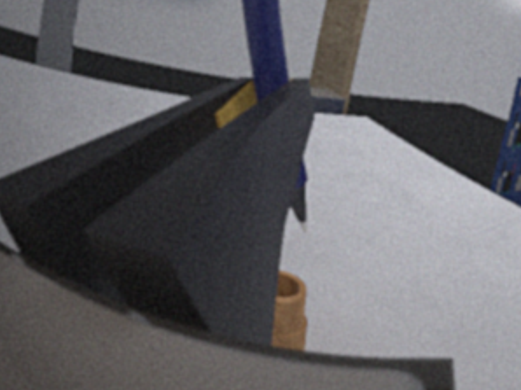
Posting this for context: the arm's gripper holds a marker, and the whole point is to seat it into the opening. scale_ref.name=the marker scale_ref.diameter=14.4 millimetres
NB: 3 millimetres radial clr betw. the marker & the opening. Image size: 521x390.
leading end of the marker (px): [305, 231]
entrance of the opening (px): [280, 285]
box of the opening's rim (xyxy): [260, 273, 300, 297]
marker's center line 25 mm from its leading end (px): [294, 189]
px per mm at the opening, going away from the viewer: 1.2
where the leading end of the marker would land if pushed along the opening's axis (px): [298, 293]
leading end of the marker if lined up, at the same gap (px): [285, 223]

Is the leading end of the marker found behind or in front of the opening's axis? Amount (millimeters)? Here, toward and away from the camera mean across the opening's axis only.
in front, 4.2 mm

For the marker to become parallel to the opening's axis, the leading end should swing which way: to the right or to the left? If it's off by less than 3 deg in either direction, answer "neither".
left

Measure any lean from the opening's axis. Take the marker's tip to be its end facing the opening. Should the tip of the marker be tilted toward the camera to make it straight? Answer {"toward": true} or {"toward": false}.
{"toward": true}

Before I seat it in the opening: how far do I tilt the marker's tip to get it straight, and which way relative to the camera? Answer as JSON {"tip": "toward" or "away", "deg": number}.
{"tip": "toward", "deg": 11}
